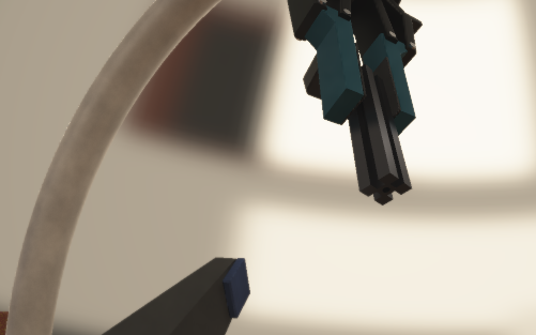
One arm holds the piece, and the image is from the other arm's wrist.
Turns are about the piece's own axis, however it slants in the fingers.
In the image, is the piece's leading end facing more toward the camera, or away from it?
toward

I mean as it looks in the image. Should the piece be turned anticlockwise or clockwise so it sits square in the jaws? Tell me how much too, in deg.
18 deg anticlockwise

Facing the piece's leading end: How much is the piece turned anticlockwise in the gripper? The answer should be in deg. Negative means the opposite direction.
-18

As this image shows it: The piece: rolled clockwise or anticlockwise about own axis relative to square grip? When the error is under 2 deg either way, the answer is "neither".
clockwise
